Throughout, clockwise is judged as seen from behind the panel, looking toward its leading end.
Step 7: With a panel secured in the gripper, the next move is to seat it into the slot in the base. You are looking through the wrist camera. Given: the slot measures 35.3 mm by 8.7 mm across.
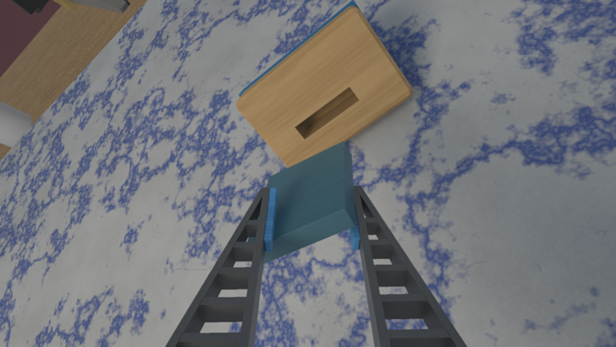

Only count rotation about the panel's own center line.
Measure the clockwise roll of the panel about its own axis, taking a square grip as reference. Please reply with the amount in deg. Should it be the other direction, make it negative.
-28
